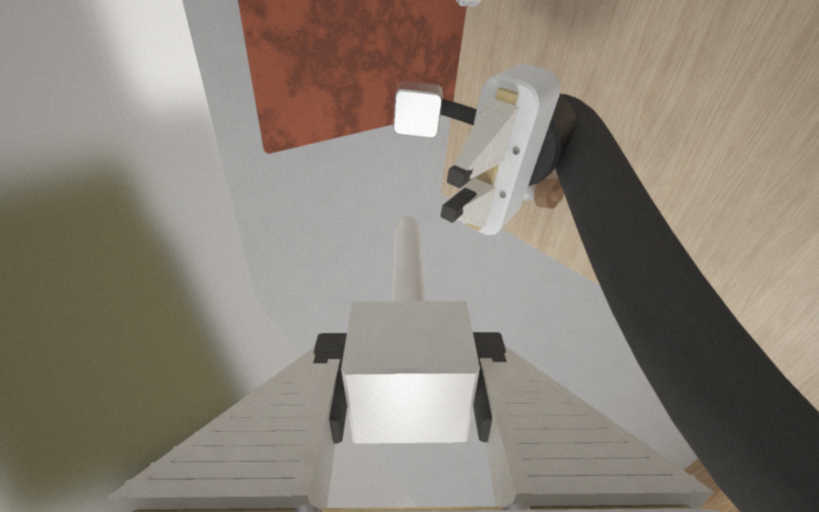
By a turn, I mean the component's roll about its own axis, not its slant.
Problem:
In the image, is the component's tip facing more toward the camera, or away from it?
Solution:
Away
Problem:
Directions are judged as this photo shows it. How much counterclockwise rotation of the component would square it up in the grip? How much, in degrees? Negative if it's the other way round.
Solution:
0
